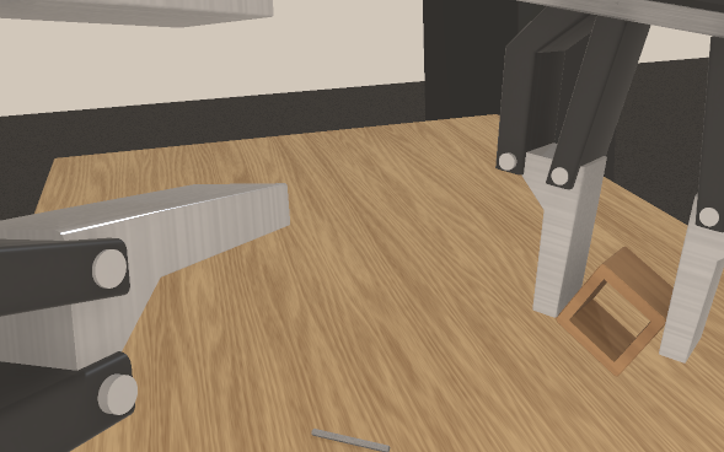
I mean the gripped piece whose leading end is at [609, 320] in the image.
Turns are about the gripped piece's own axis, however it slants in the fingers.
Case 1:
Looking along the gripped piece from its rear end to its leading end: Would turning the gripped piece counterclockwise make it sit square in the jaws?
No
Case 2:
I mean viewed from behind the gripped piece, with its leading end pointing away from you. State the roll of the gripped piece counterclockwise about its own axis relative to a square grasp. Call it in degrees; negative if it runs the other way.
+26
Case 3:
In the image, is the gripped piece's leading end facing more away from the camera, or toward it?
Toward
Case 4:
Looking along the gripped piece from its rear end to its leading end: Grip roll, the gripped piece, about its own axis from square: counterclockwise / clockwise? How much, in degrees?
Counterclockwise, 26 degrees
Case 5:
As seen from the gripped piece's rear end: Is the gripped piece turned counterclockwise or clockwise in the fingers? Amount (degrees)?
Counterclockwise, 26 degrees
